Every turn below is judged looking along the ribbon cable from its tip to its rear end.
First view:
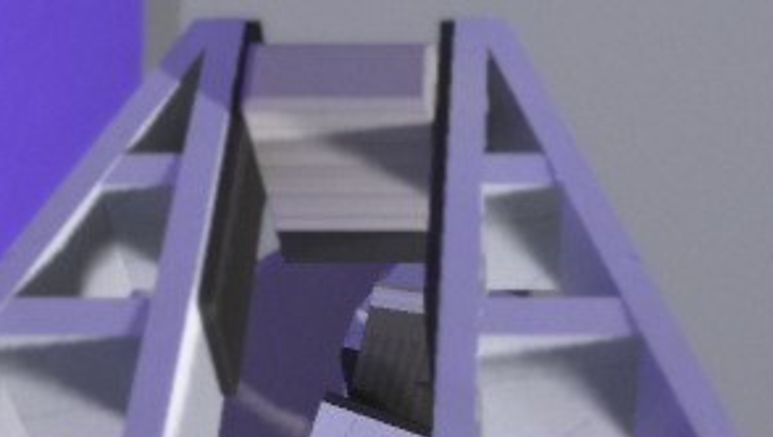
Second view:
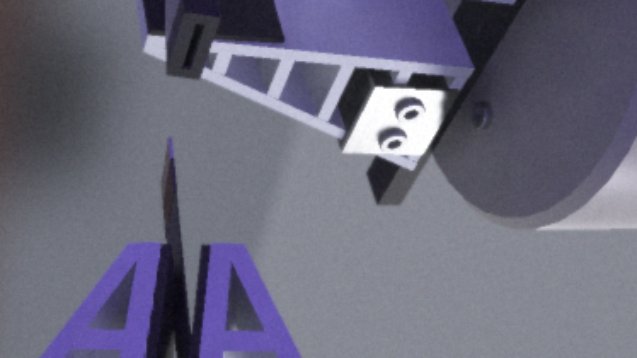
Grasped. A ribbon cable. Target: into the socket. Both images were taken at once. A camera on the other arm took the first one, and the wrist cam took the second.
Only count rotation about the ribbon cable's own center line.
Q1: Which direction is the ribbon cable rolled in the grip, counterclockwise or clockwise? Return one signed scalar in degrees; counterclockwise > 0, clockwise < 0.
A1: 11
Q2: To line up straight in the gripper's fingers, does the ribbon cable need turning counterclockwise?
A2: no
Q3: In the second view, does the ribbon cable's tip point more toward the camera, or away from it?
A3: away
